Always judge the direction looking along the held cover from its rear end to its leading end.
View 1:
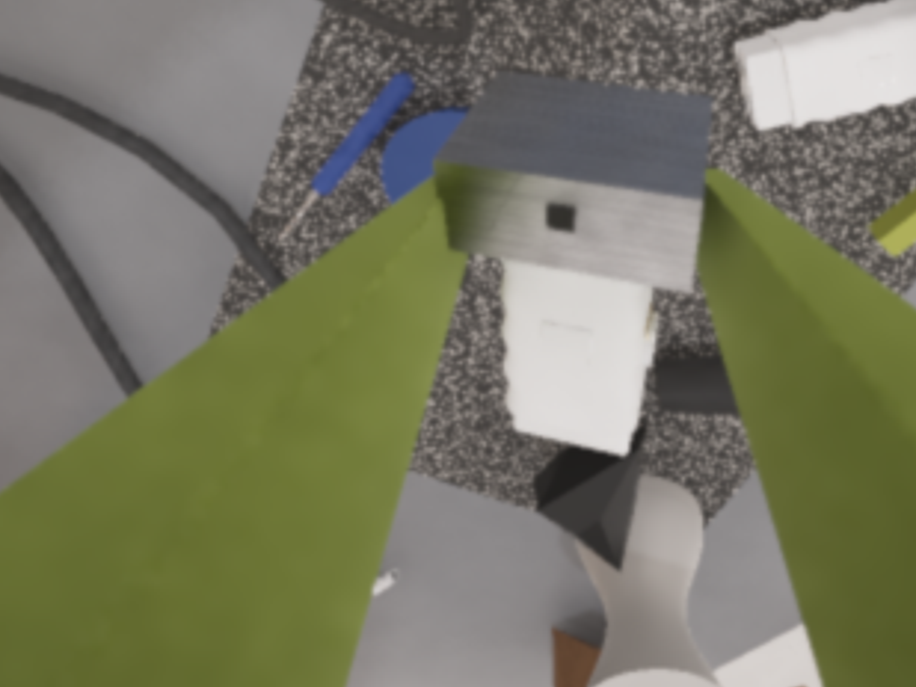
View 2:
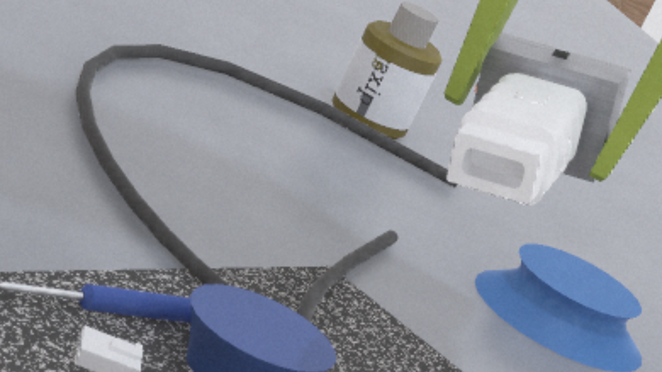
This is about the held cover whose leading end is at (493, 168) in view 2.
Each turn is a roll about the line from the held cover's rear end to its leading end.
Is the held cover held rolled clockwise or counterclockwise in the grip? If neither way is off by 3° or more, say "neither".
clockwise
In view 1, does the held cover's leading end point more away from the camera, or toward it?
away
